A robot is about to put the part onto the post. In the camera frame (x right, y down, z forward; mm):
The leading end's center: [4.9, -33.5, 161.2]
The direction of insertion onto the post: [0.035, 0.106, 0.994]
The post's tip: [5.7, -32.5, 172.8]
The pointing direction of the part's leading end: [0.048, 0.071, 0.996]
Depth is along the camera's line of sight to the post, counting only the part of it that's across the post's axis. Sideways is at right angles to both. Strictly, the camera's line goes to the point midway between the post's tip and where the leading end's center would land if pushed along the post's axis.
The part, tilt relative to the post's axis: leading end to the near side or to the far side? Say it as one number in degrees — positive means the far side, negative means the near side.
2
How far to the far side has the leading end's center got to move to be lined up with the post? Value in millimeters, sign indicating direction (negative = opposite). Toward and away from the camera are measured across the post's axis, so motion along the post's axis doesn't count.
0.3
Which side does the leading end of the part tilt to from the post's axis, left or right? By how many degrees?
Right, 1°
